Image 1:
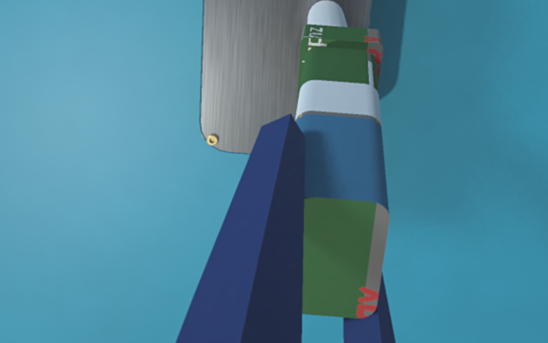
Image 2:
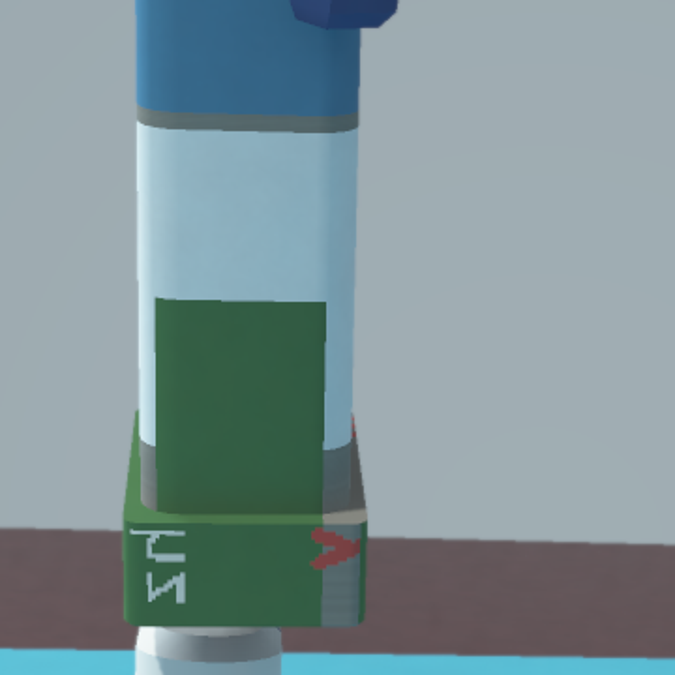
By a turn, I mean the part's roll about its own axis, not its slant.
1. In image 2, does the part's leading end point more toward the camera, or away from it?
away

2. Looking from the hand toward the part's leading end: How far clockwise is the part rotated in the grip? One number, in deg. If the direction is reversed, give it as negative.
30
